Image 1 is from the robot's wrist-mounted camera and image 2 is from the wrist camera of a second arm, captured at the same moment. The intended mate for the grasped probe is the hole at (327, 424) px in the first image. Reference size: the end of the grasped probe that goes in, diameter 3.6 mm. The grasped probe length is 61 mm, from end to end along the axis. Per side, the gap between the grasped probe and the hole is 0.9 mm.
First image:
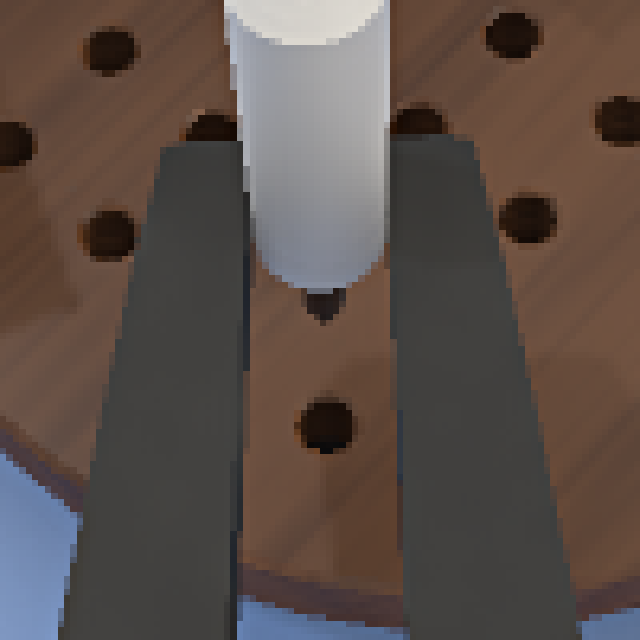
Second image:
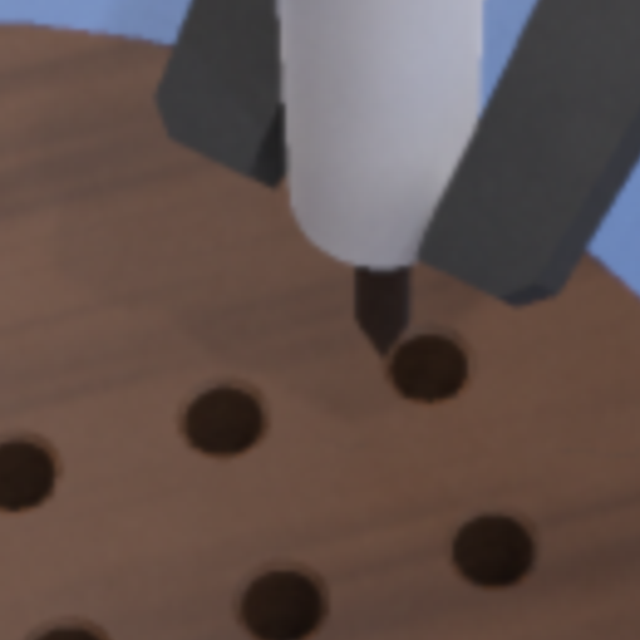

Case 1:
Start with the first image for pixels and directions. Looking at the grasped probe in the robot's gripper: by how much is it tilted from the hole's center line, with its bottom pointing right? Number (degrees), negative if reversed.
1

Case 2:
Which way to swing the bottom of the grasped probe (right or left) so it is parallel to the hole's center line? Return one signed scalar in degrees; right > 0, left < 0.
-1

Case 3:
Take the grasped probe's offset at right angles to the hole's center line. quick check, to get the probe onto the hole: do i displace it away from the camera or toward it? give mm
toward the camera, 6.2 mm

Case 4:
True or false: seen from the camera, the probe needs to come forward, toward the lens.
True

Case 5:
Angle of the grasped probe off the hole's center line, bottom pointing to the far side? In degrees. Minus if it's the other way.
-1

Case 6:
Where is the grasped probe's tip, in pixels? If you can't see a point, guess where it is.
(325, 322)

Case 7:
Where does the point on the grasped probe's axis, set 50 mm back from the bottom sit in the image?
(310, 44)

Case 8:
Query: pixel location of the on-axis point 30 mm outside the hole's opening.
(324, 308)

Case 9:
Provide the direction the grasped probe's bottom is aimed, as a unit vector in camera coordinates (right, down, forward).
[0.02, 0.41, 0.91]

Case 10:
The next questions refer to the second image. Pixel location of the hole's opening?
(429, 364)

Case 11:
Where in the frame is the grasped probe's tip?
(383, 354)

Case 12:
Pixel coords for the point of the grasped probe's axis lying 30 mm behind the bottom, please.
(381, 93)

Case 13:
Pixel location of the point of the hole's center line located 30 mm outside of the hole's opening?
(434, 109)

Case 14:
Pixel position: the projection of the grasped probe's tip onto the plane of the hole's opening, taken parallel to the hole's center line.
(383, 433)

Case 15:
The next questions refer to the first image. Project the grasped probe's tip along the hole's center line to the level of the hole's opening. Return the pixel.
(326, 362)
